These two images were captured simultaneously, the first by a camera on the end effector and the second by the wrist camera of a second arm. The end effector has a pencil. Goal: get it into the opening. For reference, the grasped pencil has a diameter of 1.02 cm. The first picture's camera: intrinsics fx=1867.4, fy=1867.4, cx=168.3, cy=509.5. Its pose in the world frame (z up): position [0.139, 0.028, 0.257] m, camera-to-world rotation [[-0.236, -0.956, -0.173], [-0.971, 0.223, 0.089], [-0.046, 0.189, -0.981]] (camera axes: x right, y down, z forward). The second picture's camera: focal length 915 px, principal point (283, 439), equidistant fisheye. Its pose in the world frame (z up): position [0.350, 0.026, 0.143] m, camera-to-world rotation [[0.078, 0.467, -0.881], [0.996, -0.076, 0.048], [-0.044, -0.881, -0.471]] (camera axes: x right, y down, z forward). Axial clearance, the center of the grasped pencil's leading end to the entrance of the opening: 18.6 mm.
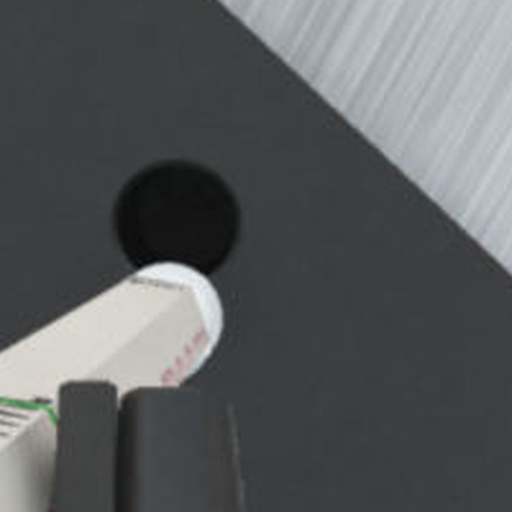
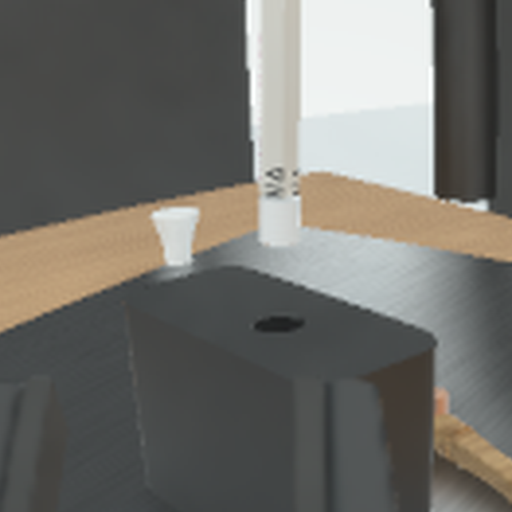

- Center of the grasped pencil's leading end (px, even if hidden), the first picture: (169, 317)
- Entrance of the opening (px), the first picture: (176, 226)
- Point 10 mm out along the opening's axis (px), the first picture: (172, 230)
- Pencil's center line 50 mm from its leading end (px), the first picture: (100, 379)
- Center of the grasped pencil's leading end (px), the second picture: (279, 244)
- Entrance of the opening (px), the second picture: (278, 323)
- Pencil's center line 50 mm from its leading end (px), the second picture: (280, 47)
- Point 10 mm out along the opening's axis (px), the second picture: (276, 285)
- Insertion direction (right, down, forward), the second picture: [0.04, 0.88, 0.47]
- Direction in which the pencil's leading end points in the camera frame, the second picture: [0.00, 0.88, 0.48]
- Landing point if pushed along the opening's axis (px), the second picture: (282, 312)
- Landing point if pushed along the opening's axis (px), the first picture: (177, 301)
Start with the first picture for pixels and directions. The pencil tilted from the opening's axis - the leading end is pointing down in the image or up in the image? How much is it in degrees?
0.0 degrees
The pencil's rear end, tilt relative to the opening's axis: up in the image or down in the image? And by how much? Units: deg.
0.0 degrees
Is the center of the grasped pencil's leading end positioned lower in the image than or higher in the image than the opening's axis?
Lower
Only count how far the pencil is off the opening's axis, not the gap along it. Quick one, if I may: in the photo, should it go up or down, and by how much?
Up, 7.9 mm
